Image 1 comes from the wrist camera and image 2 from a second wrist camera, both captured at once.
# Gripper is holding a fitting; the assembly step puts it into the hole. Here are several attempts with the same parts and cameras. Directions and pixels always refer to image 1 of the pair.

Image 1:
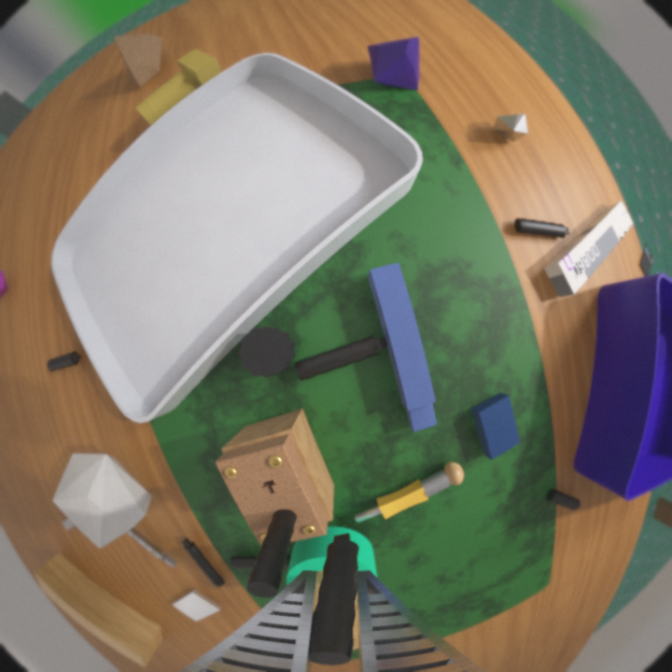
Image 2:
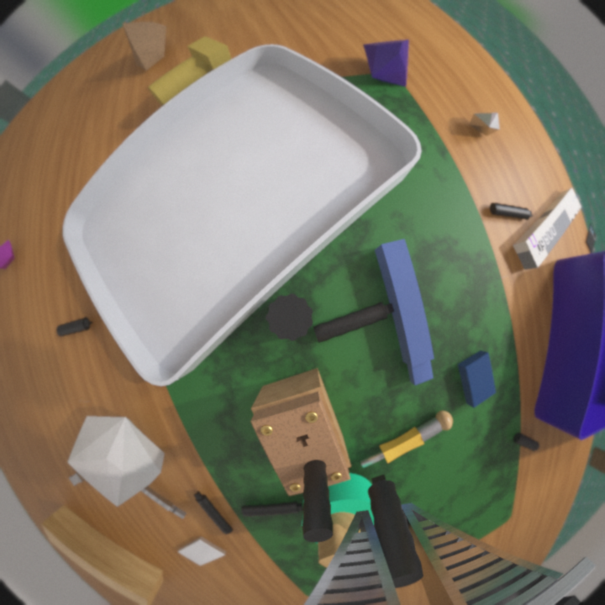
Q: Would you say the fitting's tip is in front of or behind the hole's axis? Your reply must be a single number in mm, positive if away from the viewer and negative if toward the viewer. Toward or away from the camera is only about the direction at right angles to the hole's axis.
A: 2.2

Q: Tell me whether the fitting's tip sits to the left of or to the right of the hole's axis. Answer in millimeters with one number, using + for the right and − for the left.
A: 30.3

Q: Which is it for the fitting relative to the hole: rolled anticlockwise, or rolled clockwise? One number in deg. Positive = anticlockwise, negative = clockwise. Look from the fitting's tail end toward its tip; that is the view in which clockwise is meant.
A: -0.5

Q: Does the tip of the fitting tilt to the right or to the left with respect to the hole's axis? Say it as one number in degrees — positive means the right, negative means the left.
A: 4.4

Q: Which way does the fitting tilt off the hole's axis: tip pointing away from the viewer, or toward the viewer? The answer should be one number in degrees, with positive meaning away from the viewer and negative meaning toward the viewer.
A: -1.3

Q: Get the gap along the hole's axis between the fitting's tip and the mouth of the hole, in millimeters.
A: 20.4 mm

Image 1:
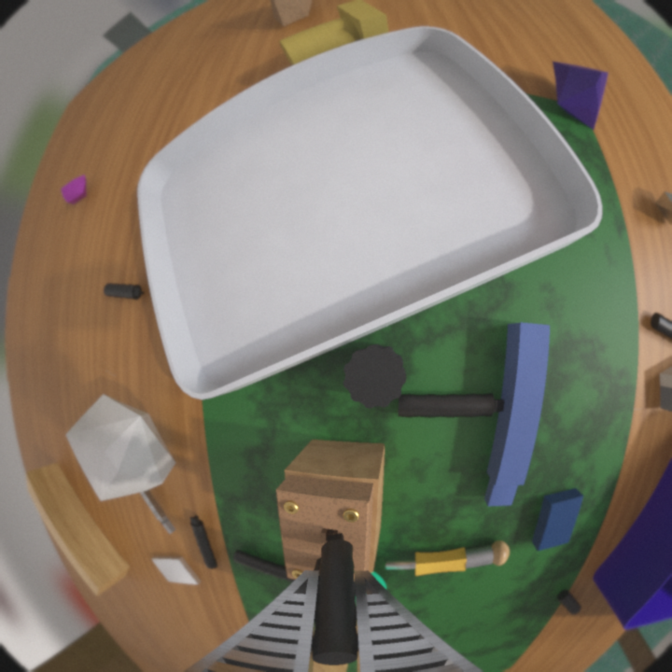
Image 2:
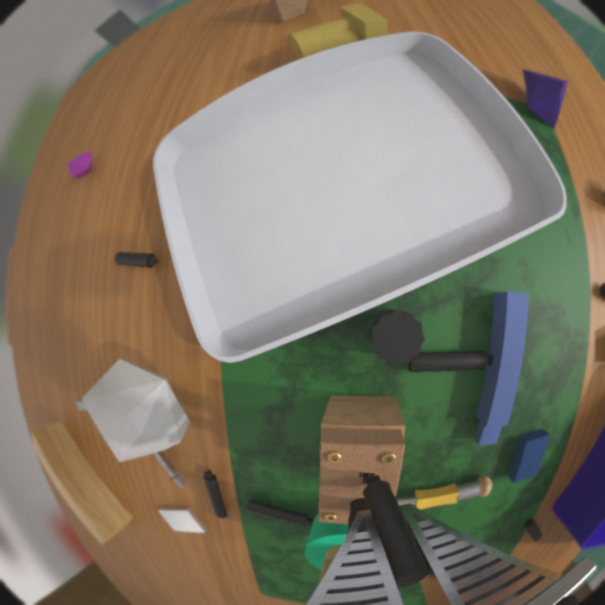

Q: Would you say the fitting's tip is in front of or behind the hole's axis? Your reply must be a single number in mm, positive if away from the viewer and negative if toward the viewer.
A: 0.1

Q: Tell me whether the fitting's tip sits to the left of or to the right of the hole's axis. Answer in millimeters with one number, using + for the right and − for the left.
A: 3.0

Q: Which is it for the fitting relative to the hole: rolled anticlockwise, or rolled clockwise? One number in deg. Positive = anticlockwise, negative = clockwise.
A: 18.1

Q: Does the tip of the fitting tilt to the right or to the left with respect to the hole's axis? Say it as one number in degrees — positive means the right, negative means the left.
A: -11.5

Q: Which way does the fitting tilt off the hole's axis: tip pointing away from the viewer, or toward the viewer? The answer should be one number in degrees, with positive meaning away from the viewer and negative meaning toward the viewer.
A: 3.4

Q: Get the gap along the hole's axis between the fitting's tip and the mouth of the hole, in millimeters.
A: 0.6 mm

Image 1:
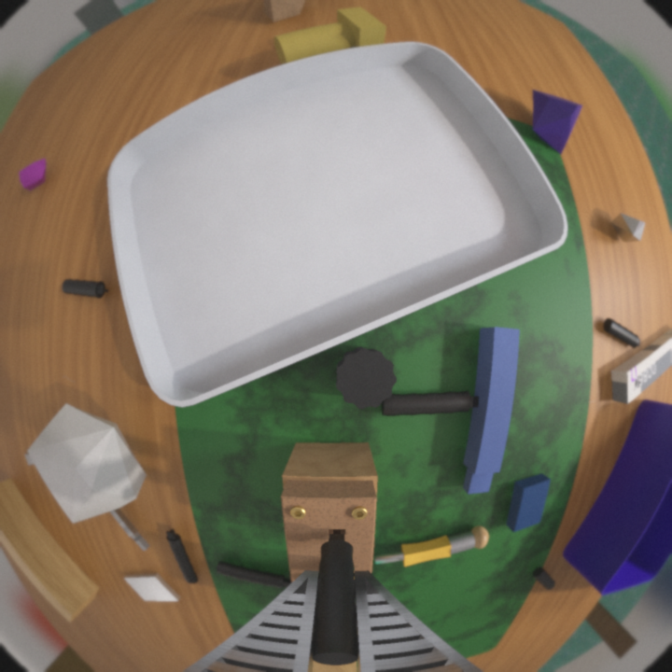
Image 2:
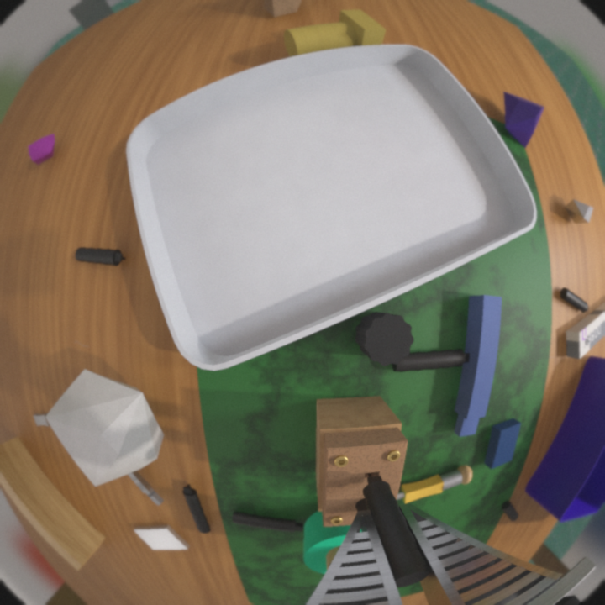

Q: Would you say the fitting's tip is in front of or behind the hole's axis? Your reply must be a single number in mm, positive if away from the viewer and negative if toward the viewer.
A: -0.2

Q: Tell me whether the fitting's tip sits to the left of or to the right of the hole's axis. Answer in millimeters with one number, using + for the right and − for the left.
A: 0.0

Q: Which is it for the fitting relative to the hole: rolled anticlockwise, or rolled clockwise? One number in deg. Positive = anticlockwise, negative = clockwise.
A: 0.0

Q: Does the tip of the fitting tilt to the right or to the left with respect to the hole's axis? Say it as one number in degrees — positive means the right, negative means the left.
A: -0.2

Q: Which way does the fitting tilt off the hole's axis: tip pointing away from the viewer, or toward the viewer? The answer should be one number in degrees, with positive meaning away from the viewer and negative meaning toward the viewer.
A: -0.2

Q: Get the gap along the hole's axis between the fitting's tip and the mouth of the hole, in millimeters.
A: 2.5 mm
